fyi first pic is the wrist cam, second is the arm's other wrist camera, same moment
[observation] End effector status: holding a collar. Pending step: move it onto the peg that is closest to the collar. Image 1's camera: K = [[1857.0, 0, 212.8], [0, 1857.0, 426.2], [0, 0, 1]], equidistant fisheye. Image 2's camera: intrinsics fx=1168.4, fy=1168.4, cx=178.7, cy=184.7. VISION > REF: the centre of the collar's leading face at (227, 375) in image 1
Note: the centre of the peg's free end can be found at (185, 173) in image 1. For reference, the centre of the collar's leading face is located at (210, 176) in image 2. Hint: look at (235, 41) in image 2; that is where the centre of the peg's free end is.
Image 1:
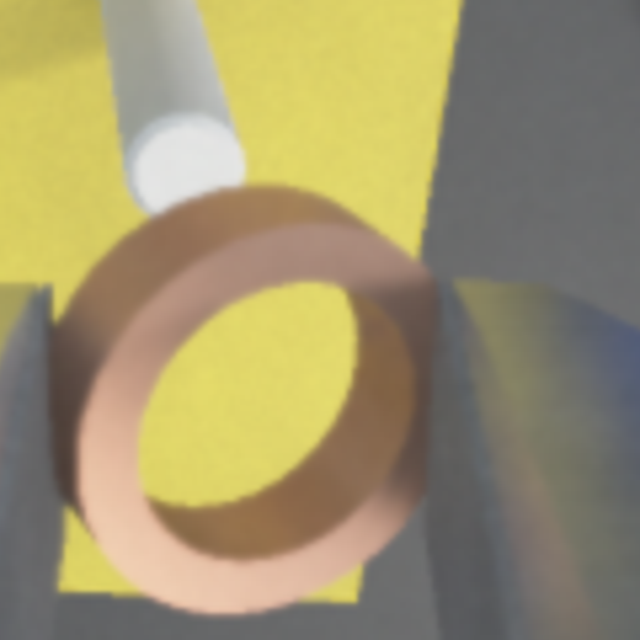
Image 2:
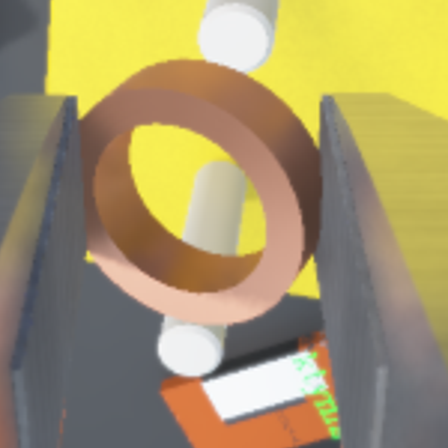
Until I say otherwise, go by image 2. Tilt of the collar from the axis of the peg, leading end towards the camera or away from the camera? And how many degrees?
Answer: towards, 4 deg
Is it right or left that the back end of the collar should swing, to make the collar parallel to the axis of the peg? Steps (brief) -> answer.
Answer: Leading end at (210, 176)
10 mm back along its center line: (156, 234)
If it were straight, that would be at (197, 239)
The difference has a component of 41.6 px left
At about 12.65 px/mm, that's 41.6 / 12.65 = 3.3 mm
Its back end leans asin(3.3 / 10) = 19° that way, so its leading end points right
Answer: right
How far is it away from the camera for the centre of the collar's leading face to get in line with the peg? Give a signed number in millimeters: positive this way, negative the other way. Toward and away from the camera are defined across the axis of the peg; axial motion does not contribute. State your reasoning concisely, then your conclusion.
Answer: Image 2: leading end at (210, 176), peg at (235, 41)
Image 1: leading end at (227, 375), peg at (185, 173)
Let g be the gap along the axis, d the offset away from image 2's camera, and s the offset to the right in image 2
s ≈ 0.2 mm
In image 2 it looks 11.7 mm out along the axis: 0.4 g + 0.92 d = 11.7
In image 1 it looks 11.0 mm out along the axis: 0.38 g - 0.87 d - 0.32 s = 11.0
Solving: g = 29.2 mm, d = 0.0 mm
Answer: 0.0
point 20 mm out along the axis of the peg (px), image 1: (213, 301)
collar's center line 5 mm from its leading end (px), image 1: (268, 416)
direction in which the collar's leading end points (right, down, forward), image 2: [0.45, -0.46, 0.77]
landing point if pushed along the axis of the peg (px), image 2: (237, 42)
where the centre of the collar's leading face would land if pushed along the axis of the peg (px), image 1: (182, 172)
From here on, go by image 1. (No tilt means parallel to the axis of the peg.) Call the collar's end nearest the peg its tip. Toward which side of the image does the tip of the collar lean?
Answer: Left
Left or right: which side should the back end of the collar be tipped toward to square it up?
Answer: Left
